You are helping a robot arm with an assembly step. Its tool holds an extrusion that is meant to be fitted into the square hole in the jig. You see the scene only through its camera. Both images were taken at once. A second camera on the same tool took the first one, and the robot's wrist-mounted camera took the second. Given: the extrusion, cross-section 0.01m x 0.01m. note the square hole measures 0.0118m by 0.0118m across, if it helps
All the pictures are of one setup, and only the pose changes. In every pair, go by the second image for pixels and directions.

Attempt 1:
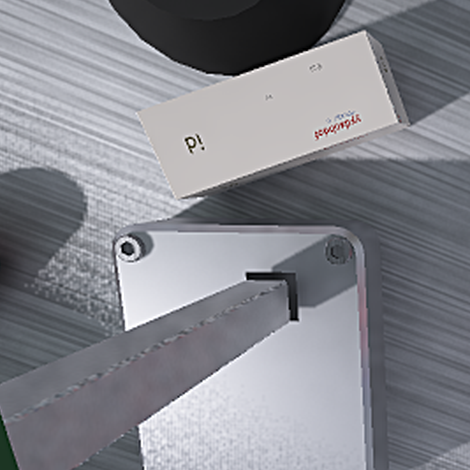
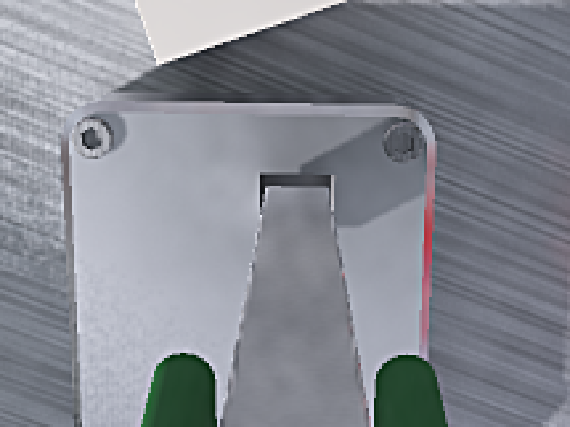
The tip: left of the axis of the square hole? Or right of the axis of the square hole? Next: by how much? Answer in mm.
0.0 mm

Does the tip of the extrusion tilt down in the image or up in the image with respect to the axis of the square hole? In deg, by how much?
Down, 0.2°

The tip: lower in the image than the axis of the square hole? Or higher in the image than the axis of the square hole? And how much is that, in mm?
Lower, 0.4 mm

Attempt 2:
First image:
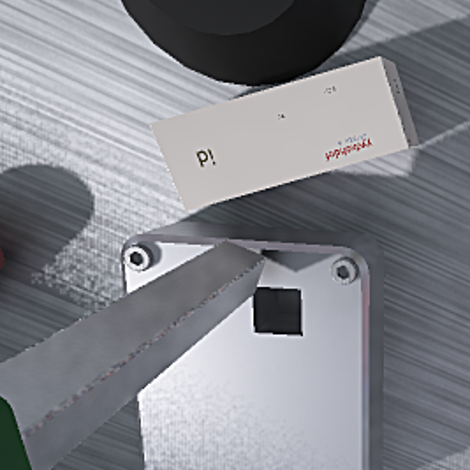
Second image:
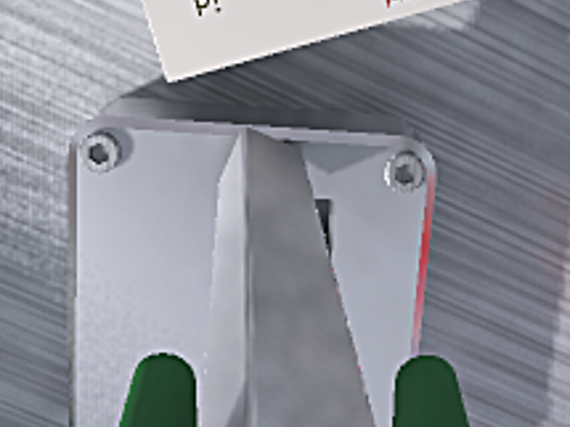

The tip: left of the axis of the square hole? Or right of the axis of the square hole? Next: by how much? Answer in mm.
Left, 5.4 mm

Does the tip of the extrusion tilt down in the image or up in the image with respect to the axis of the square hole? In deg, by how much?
Up, 0.9°

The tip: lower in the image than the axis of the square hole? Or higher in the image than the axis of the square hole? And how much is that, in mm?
Higher, 12.0 mm

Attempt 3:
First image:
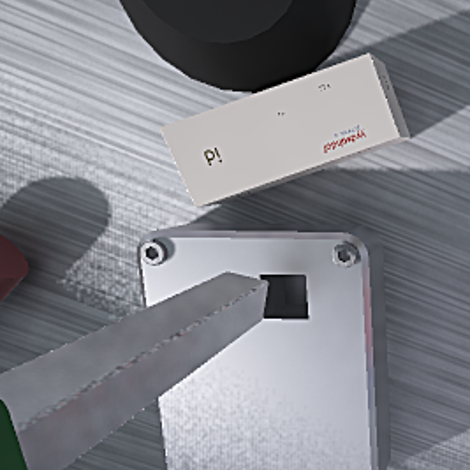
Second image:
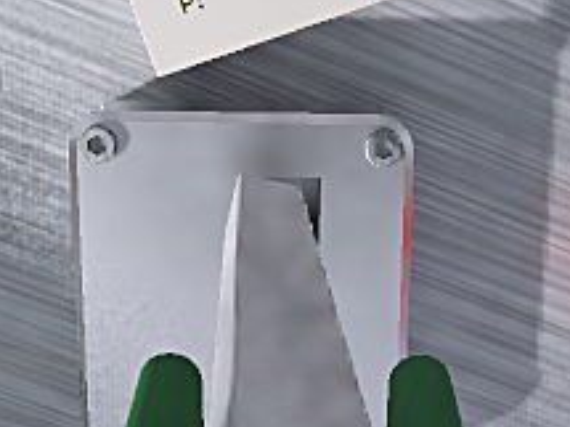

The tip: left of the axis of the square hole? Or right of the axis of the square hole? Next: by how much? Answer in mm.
Left, 3.4 mm

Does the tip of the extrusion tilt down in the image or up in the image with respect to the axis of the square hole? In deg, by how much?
Down, 0.1°

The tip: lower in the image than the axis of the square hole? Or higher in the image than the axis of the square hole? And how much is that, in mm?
Higher, 3.7 mm

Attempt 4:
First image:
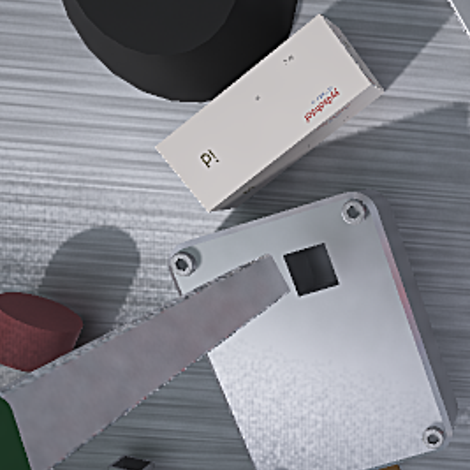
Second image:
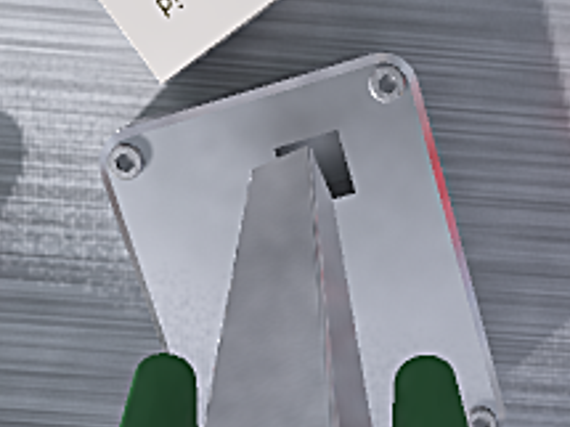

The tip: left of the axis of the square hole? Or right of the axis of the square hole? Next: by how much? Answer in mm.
Left, 3.9 mm

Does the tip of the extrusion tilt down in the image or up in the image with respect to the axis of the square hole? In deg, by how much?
Up, 2.8°

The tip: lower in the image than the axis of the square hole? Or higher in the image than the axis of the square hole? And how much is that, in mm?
Higher, 1.2 mm
